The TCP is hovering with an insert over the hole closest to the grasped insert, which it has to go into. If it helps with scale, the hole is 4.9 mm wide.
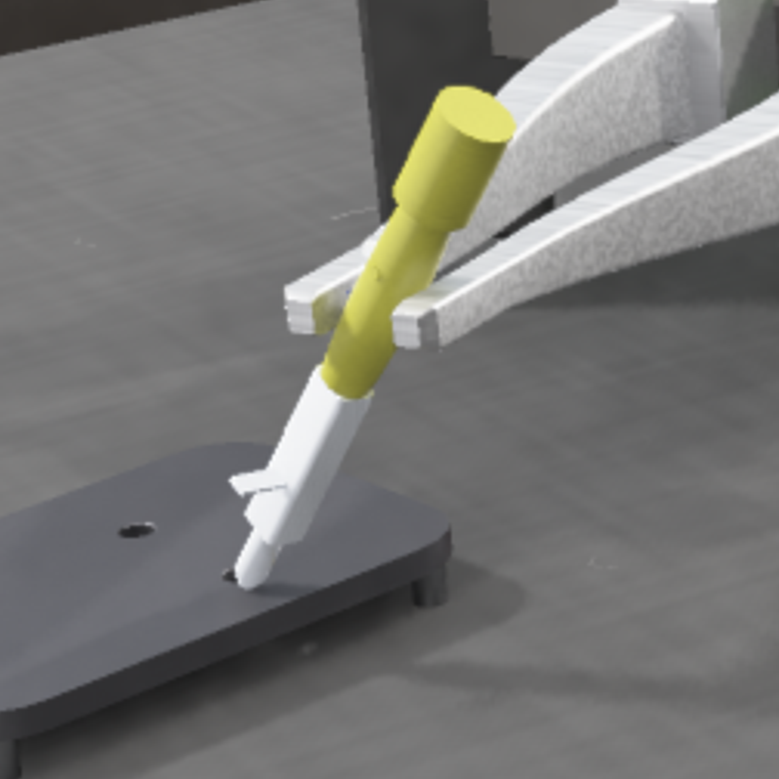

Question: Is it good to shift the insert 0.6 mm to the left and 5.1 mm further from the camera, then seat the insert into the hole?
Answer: No. Swing the insert's upper end 25.0° to the left and 22.1° further from the camera, pivoting on its tip. Then make that move, and push it straight in.
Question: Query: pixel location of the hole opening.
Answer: (240, 573)
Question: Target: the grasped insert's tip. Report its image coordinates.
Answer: (246, 582)
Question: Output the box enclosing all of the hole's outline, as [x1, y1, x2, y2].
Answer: [221, 566, 258, 581]
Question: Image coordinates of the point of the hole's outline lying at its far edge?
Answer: (239, 566)
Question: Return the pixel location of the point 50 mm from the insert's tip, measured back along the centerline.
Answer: (384, 302)
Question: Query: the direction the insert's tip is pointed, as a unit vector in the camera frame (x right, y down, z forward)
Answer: [-0.44, 0.70, 0.56]
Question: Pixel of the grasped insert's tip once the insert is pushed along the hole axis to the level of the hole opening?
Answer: (246, 588)
